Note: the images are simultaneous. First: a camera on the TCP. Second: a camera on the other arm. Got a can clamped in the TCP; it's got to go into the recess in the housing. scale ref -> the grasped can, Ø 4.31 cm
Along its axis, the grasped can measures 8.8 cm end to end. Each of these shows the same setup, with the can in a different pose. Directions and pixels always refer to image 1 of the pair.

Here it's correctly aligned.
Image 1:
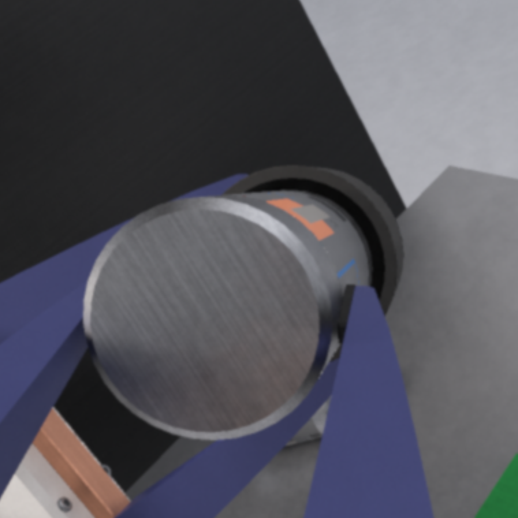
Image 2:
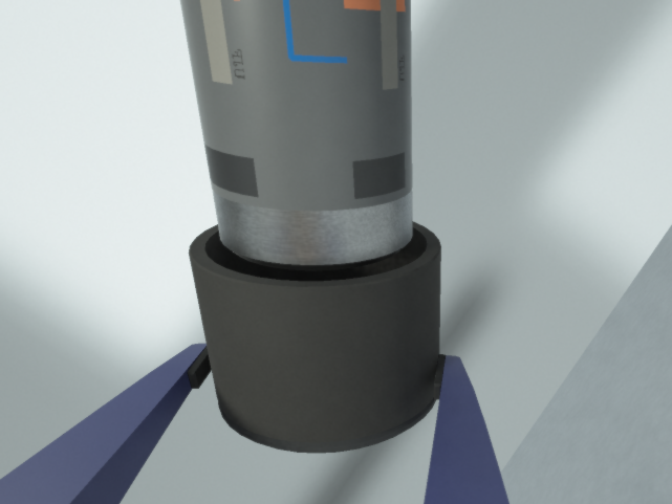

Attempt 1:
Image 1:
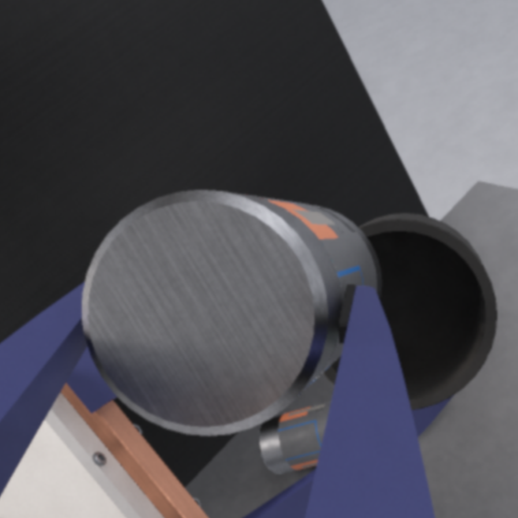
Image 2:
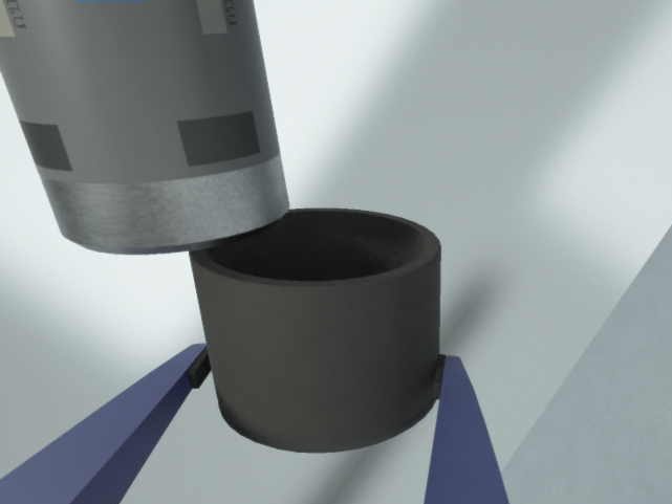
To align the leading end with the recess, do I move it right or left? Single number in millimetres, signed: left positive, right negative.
-25.9
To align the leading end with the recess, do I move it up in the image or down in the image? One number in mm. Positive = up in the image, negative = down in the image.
-11.1
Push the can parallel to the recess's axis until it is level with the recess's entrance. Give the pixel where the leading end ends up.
(309, 279)

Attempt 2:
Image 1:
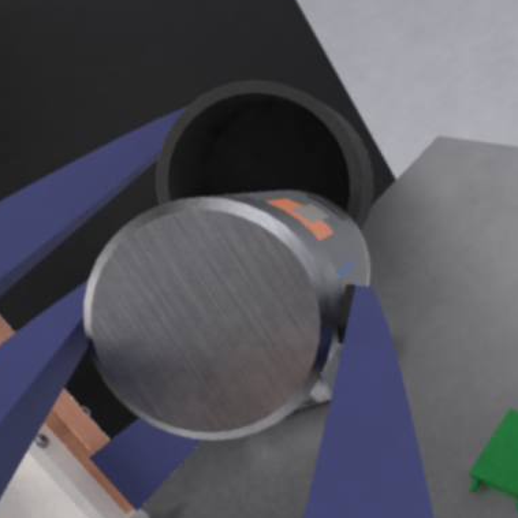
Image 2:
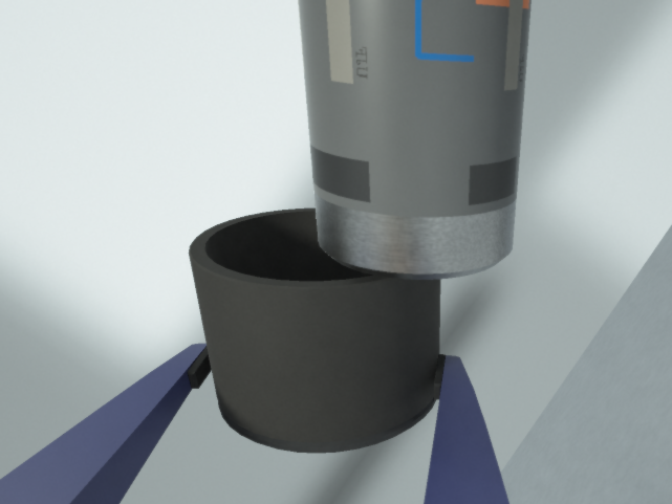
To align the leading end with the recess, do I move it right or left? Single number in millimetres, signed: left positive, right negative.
9.1
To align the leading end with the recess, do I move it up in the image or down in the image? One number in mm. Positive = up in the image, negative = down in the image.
22.8
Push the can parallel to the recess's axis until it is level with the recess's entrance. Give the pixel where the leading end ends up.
(295, 266)

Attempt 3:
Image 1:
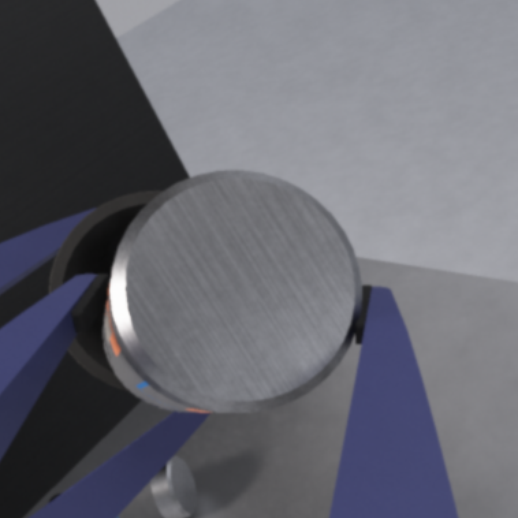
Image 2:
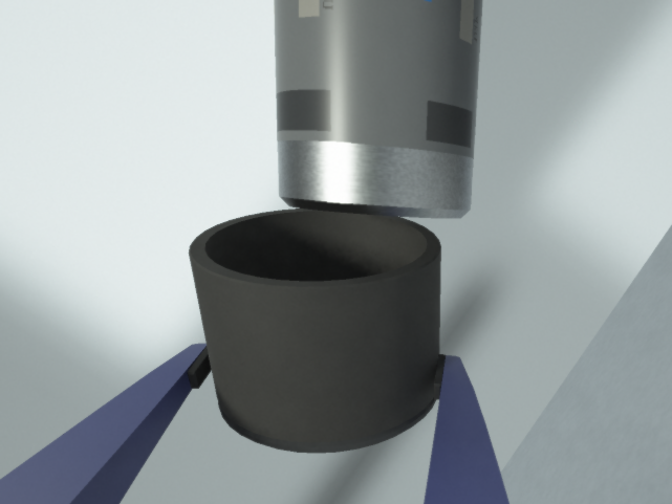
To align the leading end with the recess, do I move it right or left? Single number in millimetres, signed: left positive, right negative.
8.6
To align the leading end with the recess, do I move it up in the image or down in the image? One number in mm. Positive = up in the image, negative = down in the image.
10.4
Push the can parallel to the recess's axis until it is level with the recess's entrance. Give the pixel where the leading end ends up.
(192, 330)

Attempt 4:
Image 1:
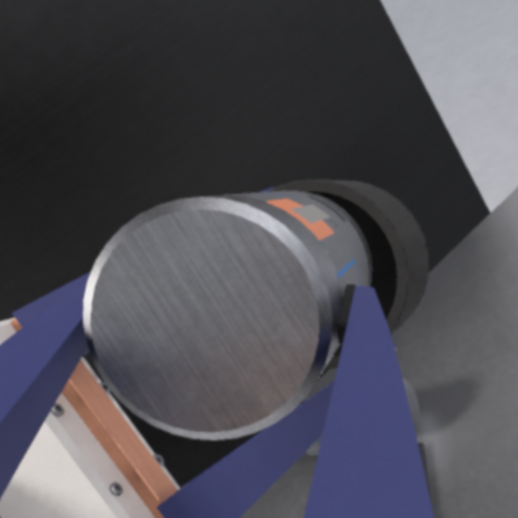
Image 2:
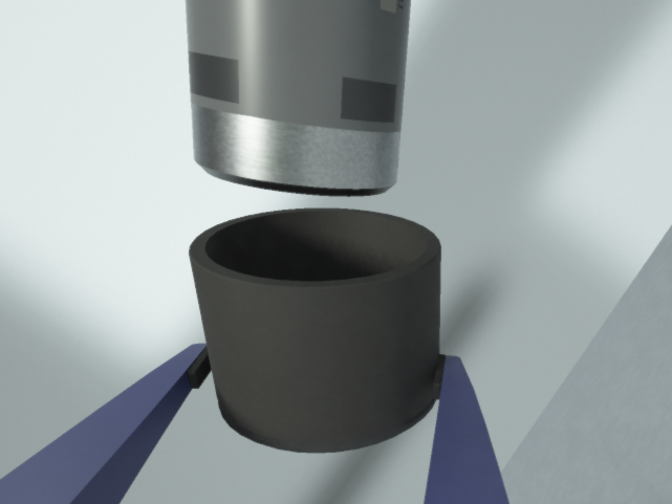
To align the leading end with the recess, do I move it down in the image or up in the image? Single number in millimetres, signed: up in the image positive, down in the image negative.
-3.9
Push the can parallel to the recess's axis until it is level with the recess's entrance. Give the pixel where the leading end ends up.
(310, 263)

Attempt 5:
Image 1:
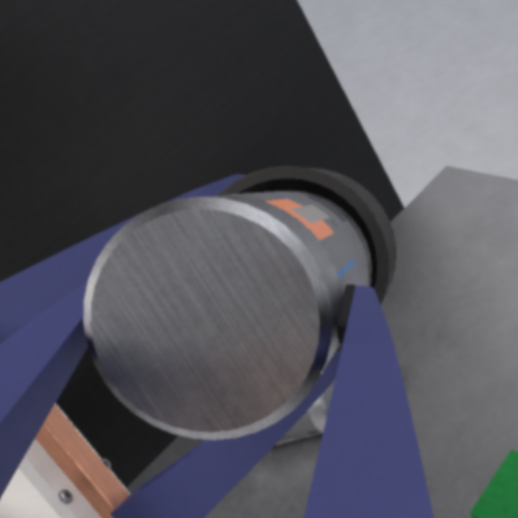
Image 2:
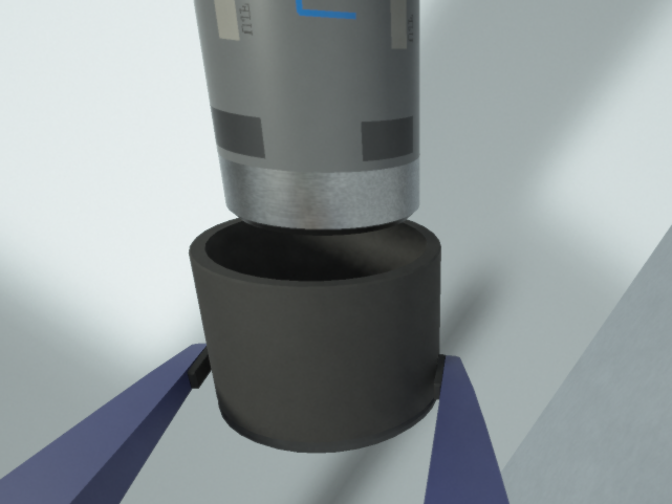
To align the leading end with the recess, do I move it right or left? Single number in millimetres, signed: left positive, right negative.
2.6
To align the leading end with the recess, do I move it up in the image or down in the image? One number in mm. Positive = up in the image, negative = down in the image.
0.0
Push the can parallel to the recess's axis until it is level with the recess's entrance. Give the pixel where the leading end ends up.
(299, 266)
